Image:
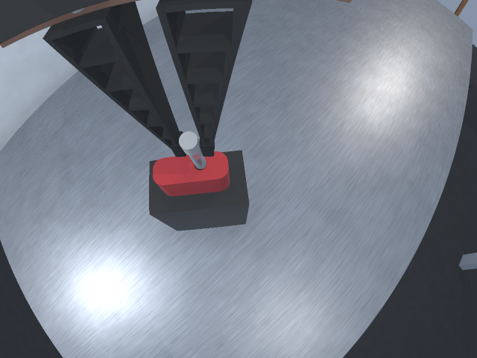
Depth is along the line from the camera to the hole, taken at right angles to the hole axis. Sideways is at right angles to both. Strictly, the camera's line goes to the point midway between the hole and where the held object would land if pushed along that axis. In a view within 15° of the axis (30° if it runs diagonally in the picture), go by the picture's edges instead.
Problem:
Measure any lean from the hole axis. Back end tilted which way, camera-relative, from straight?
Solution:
Toward the camera.

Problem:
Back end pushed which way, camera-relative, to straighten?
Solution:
Away from the camera.
